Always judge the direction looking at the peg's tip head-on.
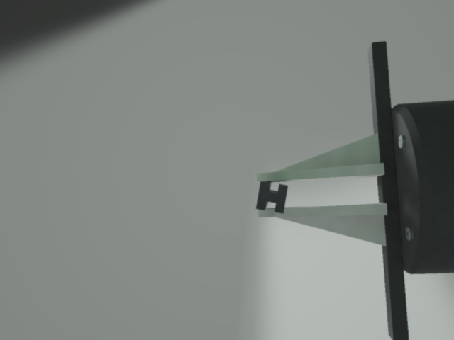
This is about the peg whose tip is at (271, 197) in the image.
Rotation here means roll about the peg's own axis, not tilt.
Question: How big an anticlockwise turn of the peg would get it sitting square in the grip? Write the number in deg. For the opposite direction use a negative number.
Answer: 13

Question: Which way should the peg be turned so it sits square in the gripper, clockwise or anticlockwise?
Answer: Anticlockwise
